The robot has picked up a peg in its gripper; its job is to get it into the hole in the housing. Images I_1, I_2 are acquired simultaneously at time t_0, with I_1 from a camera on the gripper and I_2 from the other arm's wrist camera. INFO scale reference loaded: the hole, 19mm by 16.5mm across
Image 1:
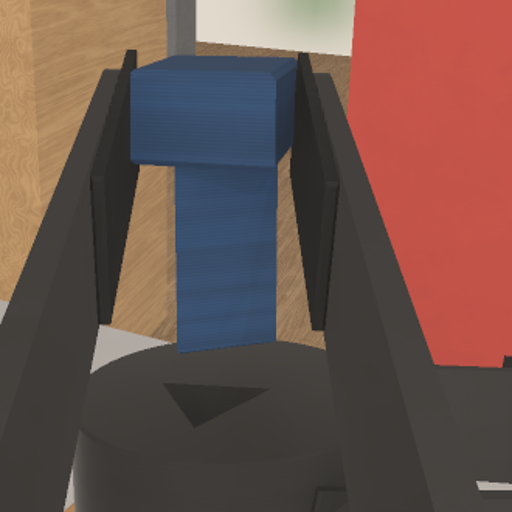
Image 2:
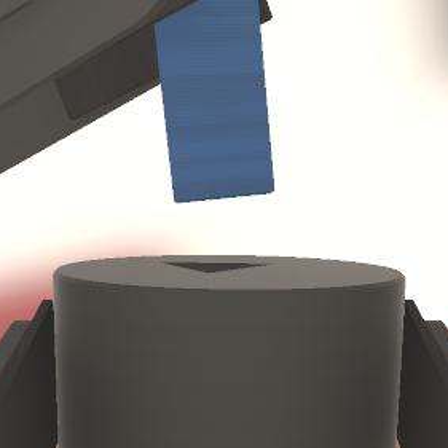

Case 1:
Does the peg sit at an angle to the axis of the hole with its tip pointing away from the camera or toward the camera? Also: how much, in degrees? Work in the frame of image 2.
1° toward
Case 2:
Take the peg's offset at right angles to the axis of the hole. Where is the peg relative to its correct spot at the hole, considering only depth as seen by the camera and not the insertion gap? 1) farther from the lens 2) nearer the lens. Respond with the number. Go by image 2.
2
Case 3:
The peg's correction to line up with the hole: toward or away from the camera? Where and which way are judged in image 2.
Away
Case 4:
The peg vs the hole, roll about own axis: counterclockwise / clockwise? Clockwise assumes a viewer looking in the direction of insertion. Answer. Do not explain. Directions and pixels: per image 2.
Clockwise
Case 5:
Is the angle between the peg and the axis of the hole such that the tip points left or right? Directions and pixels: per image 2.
Right
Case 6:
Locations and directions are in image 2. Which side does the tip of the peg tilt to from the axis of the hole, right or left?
Right
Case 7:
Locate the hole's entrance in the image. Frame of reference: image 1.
x=209, y=398
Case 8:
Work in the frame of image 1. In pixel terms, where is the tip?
x=219, y=336
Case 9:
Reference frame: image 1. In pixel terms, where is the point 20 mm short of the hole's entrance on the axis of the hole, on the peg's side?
x=204, y=279
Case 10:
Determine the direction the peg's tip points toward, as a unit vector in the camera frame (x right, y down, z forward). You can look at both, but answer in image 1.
[0.01, 0.98, 0.20]
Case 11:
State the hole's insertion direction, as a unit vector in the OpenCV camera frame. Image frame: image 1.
[0.04, 0.99, 0.10]
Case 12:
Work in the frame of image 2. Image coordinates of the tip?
x=213, y=199
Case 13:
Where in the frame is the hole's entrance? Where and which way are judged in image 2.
x=213, y=266
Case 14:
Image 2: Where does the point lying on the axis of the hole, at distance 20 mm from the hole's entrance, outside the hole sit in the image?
x=214, y=133
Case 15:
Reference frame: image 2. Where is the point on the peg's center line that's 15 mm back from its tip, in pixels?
x=202, y=96
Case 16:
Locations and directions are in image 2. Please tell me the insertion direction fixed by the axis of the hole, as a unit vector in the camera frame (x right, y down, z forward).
[-0.01, 0.97, 0.23]
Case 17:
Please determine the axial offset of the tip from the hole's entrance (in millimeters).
10.2
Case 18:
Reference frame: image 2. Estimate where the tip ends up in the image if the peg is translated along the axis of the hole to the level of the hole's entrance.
x=212, y=267
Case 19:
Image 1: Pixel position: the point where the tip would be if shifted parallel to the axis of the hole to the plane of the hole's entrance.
x=221, y=396
